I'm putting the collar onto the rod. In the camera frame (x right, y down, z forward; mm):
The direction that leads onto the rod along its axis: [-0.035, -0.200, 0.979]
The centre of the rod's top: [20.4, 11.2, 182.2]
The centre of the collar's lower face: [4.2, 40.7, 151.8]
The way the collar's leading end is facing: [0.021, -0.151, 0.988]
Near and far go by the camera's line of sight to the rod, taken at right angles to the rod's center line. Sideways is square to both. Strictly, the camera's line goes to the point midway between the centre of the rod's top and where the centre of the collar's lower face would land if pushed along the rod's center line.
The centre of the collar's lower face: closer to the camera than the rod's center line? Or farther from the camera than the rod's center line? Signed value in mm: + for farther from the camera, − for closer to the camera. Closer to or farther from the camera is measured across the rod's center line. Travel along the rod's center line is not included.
17
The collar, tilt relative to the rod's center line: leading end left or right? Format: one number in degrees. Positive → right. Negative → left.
2
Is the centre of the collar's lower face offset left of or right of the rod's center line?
Left
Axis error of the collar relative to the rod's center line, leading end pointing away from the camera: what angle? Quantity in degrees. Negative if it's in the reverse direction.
4
